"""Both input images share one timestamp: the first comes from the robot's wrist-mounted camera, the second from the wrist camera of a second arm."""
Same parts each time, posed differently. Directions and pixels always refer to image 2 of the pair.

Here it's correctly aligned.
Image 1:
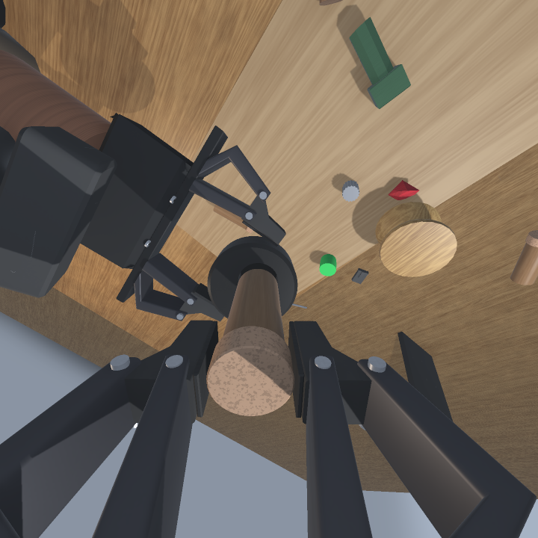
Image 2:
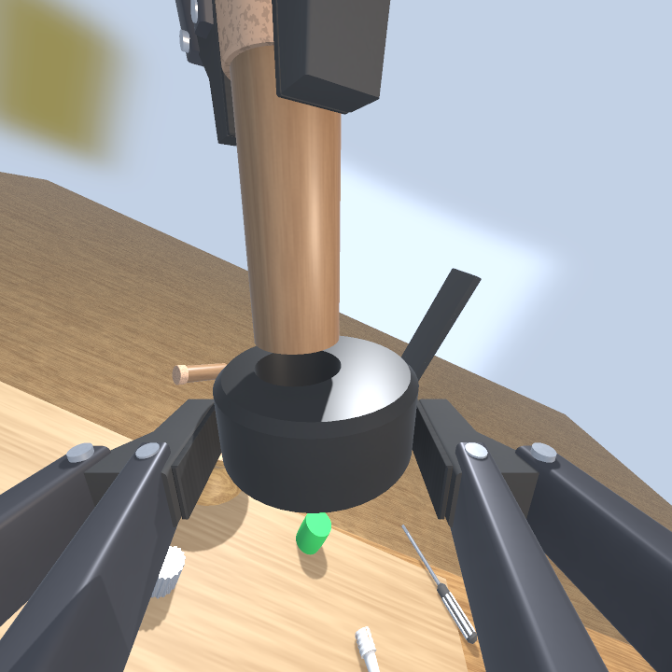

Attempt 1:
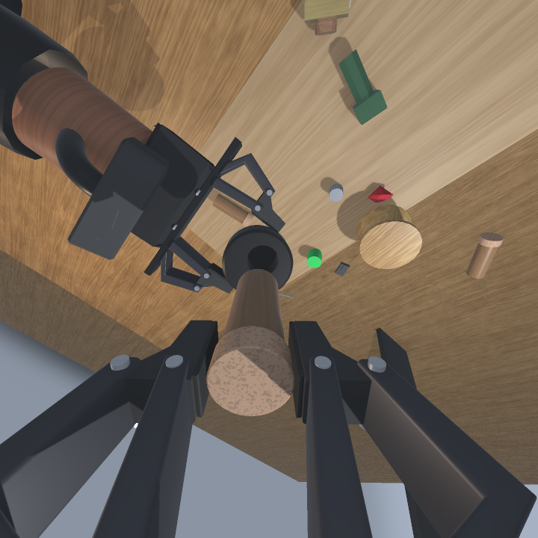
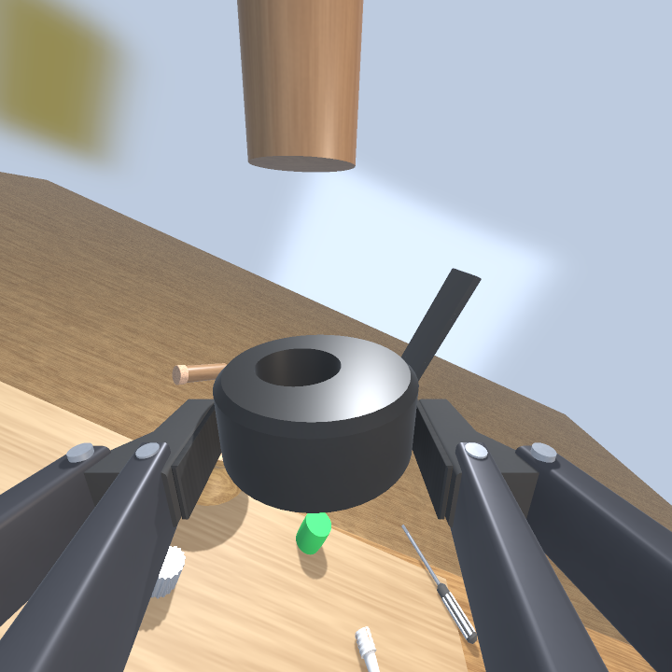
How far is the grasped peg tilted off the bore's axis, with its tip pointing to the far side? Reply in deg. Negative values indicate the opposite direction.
3
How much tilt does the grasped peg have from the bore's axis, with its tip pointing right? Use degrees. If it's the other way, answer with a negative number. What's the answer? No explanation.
-1

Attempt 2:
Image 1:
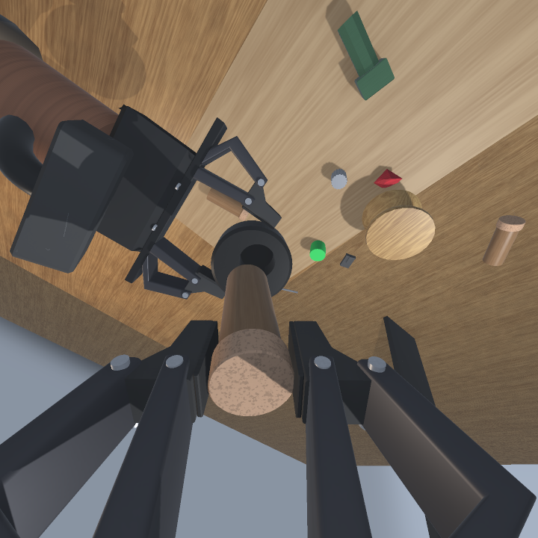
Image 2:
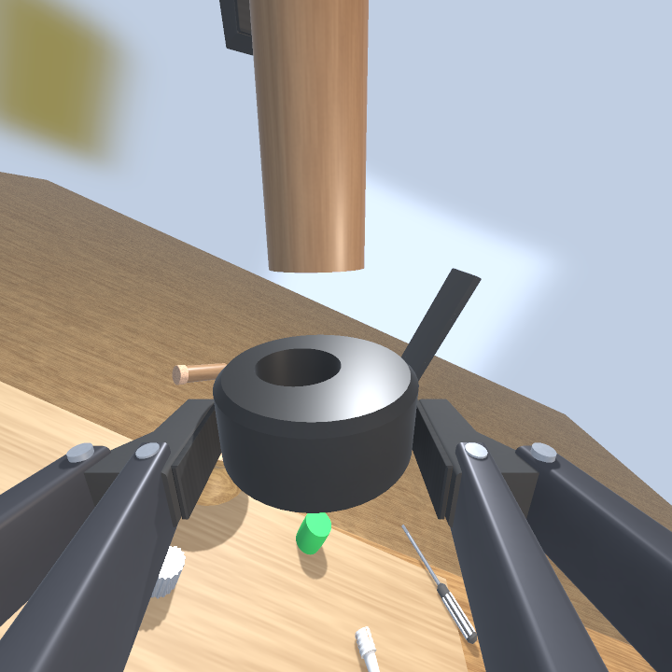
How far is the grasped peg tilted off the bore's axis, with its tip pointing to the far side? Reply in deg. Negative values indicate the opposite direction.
-3
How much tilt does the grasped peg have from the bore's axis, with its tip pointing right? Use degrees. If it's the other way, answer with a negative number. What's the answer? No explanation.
1

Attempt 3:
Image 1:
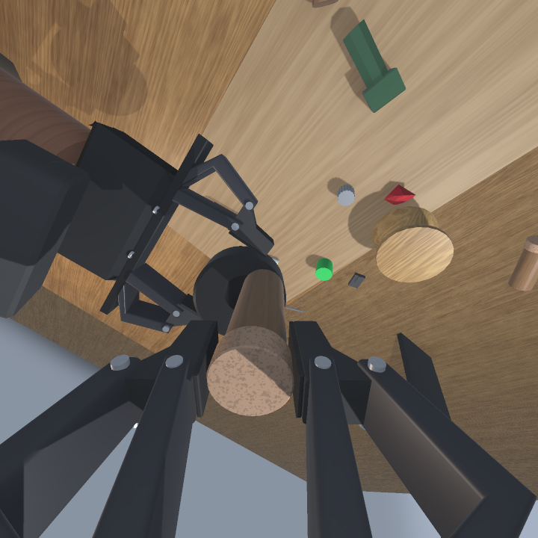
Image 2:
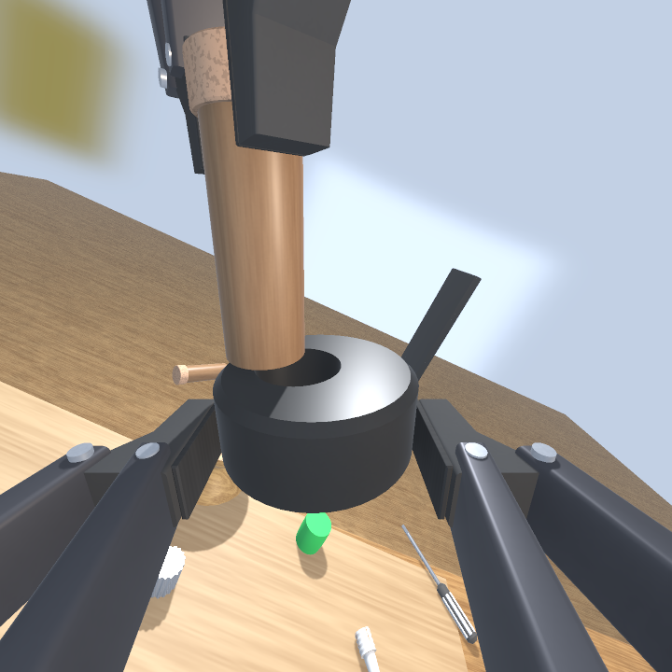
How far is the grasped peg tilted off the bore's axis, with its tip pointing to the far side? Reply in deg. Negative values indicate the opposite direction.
3
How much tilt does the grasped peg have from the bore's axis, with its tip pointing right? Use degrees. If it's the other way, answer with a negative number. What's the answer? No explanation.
-1

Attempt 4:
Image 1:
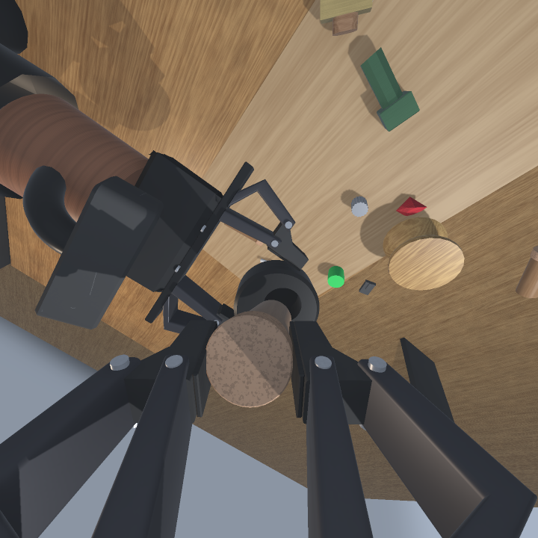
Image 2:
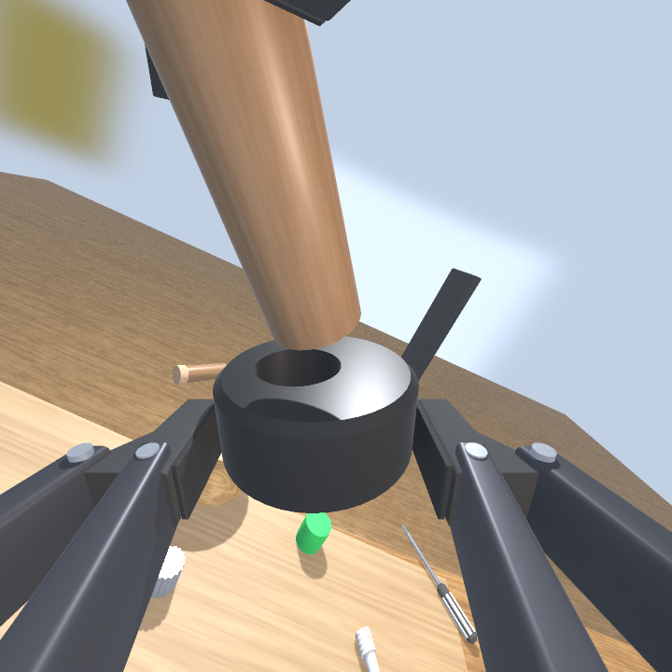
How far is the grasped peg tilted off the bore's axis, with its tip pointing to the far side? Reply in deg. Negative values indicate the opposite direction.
17
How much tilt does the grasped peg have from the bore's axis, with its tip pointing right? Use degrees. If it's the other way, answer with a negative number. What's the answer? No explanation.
14
